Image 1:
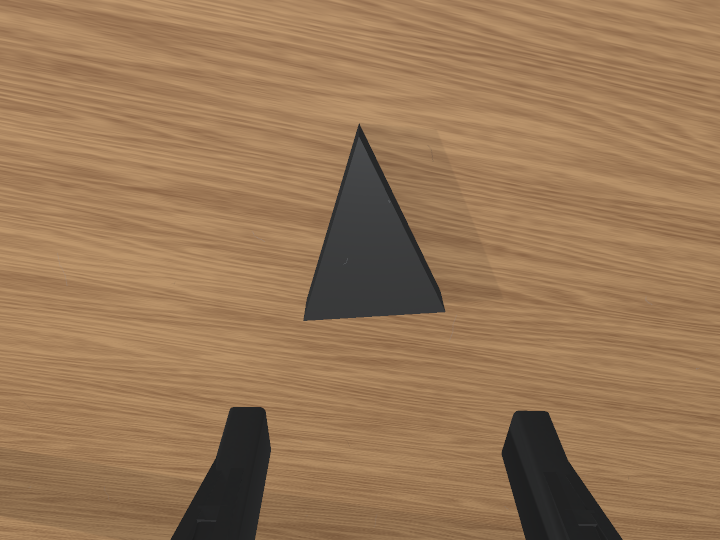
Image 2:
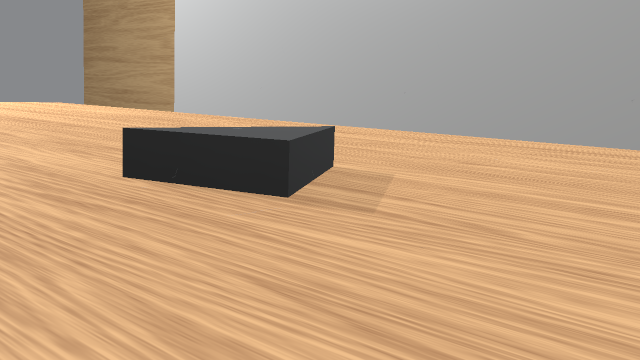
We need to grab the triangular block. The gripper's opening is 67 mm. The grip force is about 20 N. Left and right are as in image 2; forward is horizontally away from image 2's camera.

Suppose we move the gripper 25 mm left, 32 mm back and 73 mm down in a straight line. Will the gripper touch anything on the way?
No
